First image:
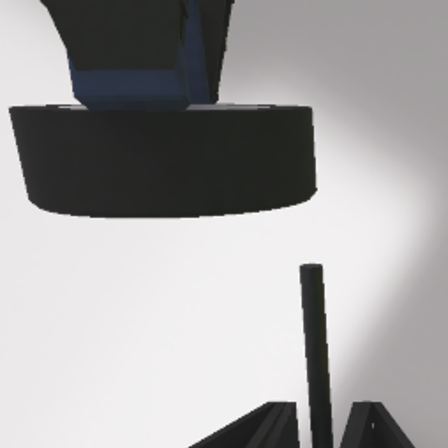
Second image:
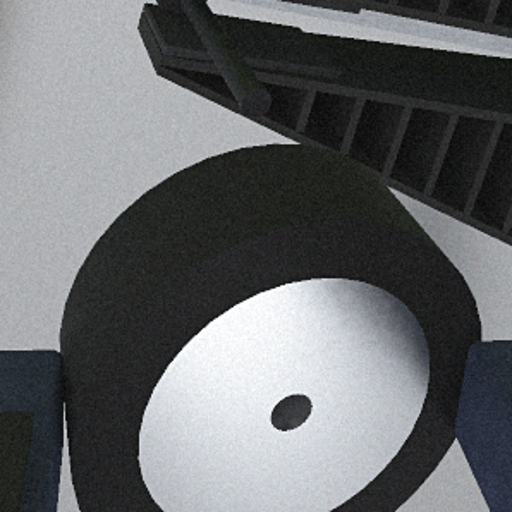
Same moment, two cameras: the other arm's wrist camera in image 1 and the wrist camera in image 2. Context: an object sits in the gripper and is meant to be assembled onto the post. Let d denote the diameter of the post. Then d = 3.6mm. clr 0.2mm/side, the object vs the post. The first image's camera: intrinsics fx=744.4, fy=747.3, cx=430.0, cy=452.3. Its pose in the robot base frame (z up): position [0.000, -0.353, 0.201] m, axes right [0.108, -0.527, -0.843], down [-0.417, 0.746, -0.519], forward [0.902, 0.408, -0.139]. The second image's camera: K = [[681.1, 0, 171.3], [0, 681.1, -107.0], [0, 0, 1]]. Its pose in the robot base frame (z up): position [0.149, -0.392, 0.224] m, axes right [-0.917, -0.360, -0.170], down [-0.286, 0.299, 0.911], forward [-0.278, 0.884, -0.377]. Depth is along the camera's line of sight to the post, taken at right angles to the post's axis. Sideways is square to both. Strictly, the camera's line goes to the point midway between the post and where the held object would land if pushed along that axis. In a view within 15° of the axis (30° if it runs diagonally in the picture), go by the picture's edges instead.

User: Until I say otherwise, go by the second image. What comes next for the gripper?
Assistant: Move the object 0.0110 m to the right and 0.0146 m nearer to the camera. Then slide it straight on.

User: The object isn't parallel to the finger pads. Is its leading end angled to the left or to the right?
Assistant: Left
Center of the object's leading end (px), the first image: (180, 198)
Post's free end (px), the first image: (311, 265)
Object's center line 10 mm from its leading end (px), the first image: (170, 122)
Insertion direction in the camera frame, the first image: [0.00, 0.91, 0.42]
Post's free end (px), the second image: (256, 103)
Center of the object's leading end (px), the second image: (245, 305)
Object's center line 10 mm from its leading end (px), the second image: (282, 392)
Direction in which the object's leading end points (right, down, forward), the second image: [-0.24, -0.23, 0.94]
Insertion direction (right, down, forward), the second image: [-0.22, -0.23, 0.95]
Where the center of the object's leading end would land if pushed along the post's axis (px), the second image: (219, 240)
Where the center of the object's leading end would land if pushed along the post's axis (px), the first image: (189, 265)
